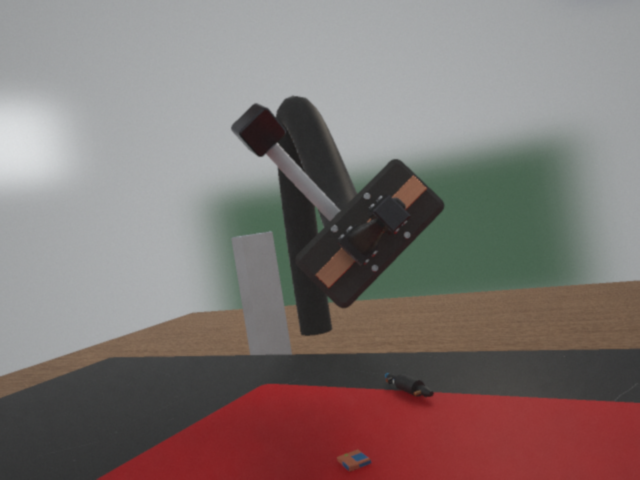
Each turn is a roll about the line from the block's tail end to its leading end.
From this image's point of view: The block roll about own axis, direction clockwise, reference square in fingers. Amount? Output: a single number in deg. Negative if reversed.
1

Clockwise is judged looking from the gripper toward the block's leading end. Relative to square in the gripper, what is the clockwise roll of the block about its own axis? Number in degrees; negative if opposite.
-1

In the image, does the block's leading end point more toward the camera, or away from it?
Toward
